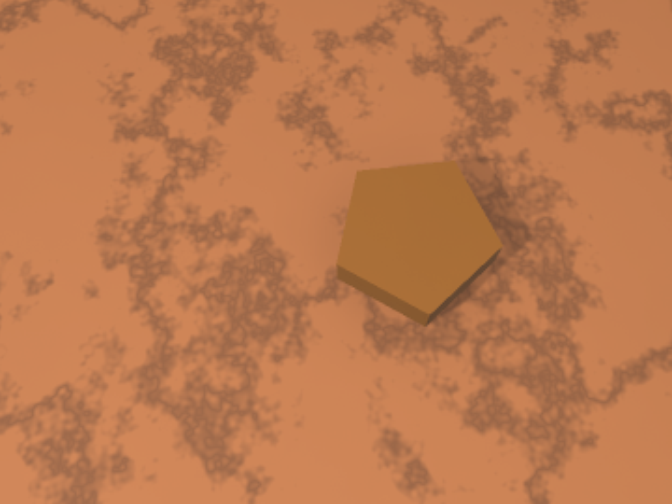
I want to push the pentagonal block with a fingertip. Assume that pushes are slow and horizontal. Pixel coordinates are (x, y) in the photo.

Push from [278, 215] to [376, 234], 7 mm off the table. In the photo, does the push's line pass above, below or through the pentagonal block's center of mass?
Through it

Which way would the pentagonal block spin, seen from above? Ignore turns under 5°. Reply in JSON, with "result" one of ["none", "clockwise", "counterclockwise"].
{"result": "none"}
